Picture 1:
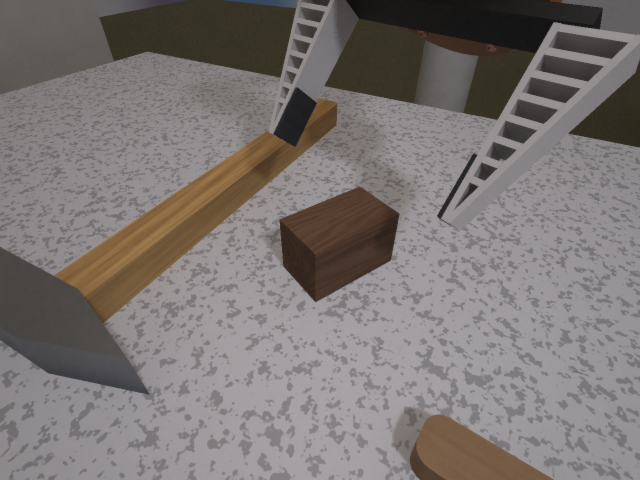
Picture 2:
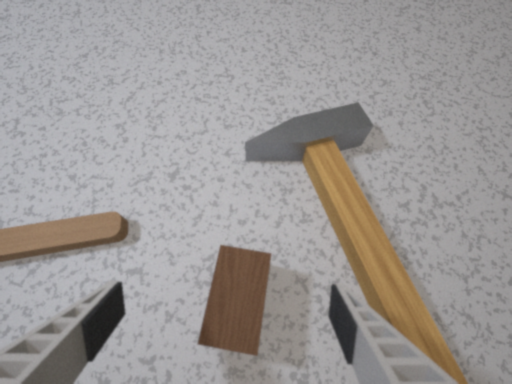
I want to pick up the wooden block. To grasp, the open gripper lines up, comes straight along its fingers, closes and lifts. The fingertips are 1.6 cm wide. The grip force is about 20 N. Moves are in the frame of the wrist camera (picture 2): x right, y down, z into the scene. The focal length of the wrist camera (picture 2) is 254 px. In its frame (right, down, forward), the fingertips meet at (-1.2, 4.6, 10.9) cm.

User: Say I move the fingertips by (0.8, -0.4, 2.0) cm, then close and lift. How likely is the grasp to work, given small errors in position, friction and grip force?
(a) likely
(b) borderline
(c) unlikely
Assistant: b
